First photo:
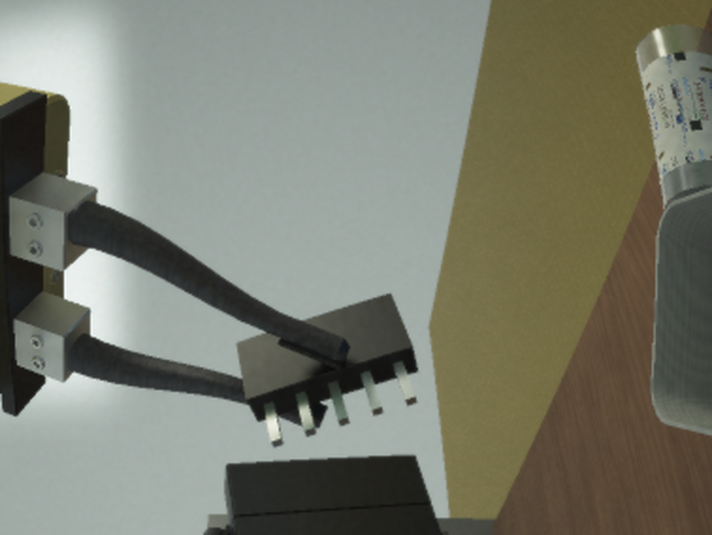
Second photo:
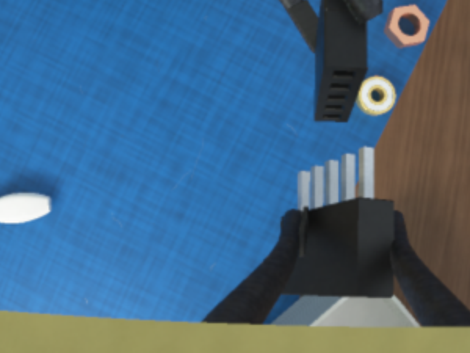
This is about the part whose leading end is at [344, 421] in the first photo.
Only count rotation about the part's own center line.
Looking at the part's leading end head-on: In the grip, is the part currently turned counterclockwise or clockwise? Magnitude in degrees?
counterclockwise, 29 degrees
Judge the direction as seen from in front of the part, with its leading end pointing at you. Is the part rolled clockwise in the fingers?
no
